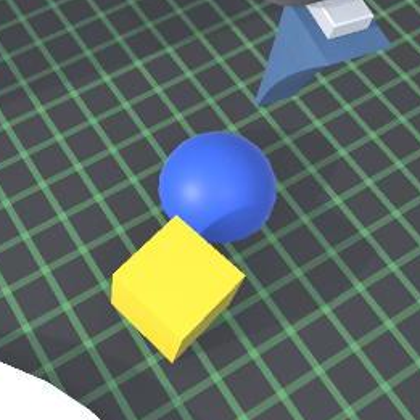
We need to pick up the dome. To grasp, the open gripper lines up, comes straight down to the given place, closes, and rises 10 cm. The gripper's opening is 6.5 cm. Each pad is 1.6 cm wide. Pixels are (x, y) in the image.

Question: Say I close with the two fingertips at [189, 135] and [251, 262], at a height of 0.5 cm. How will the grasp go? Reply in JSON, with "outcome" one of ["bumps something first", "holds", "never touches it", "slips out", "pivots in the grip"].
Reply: {"outcome": "holds"}
